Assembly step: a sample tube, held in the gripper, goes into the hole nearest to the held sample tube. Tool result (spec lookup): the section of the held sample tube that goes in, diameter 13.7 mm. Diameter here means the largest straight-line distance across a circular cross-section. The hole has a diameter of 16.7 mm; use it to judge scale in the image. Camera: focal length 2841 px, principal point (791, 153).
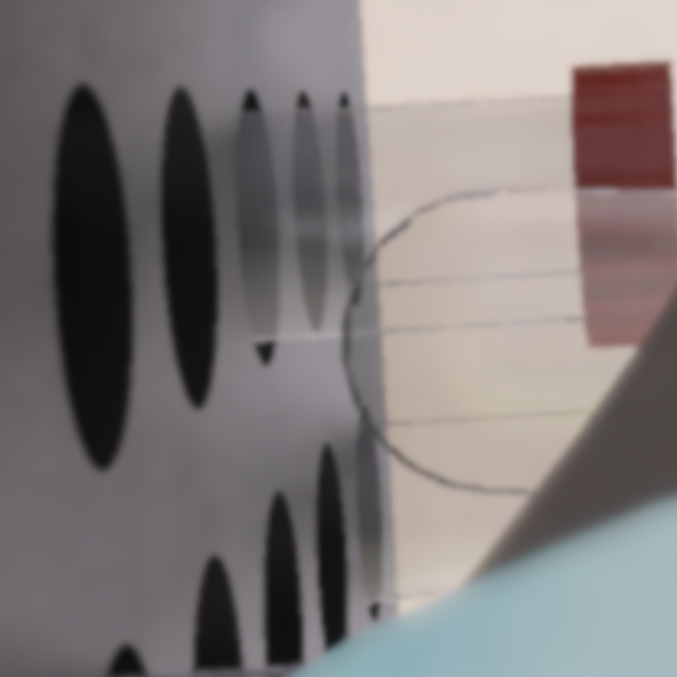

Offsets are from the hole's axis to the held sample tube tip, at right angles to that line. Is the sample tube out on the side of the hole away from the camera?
Yes
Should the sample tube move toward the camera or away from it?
toward
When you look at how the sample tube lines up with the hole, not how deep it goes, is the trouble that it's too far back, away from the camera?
Yes
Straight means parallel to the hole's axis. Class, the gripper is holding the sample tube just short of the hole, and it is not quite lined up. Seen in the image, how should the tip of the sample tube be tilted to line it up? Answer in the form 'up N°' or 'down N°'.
down 5°
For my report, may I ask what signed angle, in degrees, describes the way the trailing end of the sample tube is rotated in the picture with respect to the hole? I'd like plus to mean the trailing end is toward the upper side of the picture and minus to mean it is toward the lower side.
-5°
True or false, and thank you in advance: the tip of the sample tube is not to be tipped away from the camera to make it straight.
True
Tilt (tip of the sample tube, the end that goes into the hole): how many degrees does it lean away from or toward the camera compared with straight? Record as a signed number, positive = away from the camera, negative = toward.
2°
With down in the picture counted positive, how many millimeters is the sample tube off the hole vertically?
3.3 mm
